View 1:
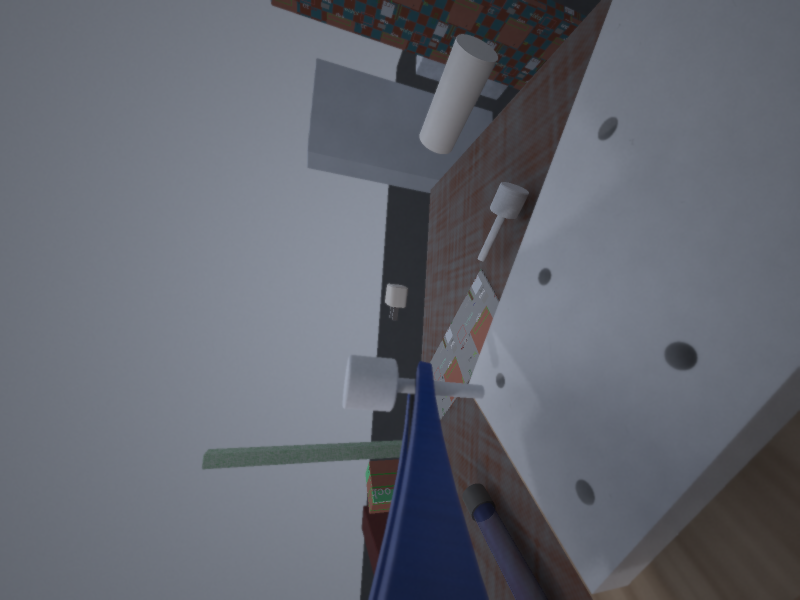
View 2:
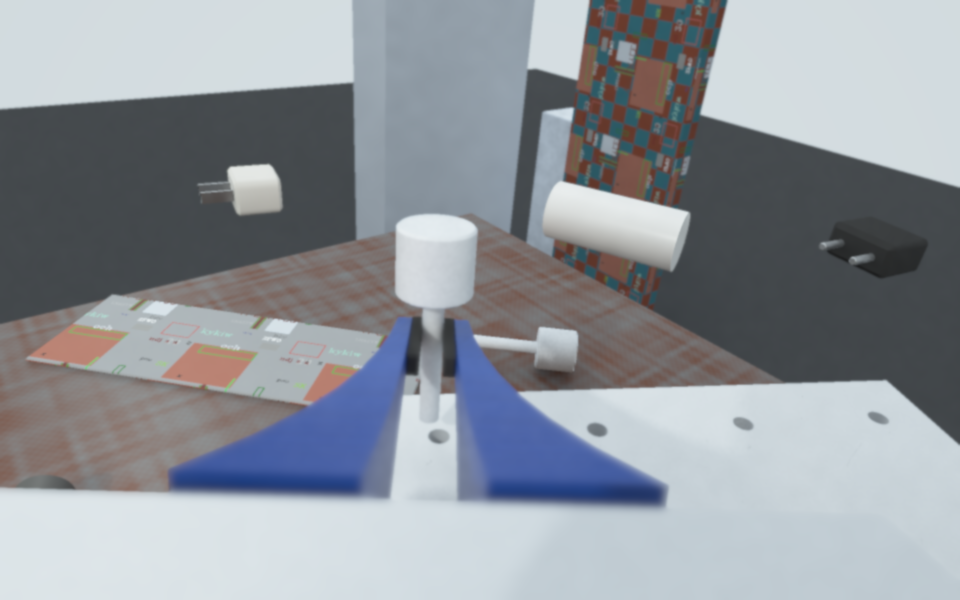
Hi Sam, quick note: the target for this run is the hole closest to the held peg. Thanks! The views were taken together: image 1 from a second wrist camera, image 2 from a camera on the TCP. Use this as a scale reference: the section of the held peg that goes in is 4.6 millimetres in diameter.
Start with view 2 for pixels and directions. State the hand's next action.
Tilt the held peg's rear end 5 degrees toward the viewer, pivoting on its tip. Shift the held peg 2.6 mm to the right and 2.9 mm away from the viewer. Then slide it straight in.
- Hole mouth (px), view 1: [500, 380]
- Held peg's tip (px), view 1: [481, 391]
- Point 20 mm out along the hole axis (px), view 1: [448, 379]
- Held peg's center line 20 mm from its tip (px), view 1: [425, 387]
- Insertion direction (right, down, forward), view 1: [0.95, 0.09, 0.28]
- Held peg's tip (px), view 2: [428, 417]
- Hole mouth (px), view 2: [439, 436]
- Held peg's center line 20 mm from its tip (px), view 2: [432, 340]
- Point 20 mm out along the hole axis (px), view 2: [443, 368]
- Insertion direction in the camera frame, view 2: [-0.08, 0.87, 0.49]
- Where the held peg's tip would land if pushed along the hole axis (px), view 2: [427, 444]
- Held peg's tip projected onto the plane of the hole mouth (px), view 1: [501, 391]
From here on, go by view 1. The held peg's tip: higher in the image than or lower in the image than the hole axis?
Lower
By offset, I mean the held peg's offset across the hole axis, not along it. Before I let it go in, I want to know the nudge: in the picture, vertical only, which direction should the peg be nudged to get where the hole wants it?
Up
